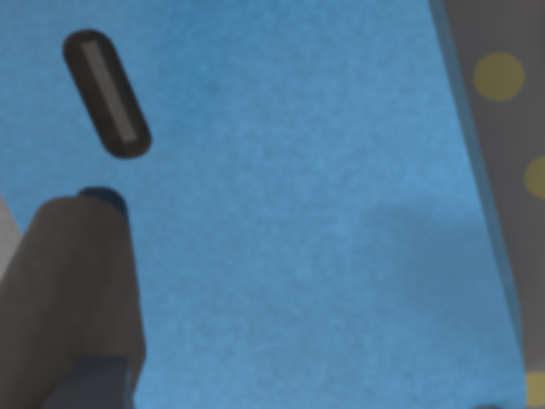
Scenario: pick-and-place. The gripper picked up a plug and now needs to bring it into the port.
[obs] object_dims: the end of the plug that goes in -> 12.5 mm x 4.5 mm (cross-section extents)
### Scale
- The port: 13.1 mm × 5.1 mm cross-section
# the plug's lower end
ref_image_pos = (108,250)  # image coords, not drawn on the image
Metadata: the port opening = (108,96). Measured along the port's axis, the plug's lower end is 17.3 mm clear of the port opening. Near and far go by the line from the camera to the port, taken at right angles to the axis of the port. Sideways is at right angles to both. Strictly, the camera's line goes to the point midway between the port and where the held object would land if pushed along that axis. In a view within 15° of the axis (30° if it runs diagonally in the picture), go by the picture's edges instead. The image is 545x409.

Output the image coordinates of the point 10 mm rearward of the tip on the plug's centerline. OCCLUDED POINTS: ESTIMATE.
(82,314)
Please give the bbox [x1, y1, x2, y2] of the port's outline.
[61, 29, 151, 159]
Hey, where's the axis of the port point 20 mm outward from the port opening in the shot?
(57,198)
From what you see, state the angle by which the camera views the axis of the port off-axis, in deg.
27
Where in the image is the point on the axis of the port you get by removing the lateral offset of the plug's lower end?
(64,183)
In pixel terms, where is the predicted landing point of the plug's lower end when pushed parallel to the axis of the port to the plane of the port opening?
(145,159)
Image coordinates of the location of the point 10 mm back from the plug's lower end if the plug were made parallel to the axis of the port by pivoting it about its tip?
(82,314)
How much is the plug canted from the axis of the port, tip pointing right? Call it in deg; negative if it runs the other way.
0
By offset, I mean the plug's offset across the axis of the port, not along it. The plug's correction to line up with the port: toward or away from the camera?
Toward
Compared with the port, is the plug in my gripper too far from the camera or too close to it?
It's too far from the camera.
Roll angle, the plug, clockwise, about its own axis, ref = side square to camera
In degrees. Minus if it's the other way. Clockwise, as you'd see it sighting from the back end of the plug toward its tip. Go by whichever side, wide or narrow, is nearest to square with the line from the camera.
-26
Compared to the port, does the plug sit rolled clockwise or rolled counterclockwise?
clockwise
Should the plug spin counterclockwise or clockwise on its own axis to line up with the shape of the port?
counterclockwise
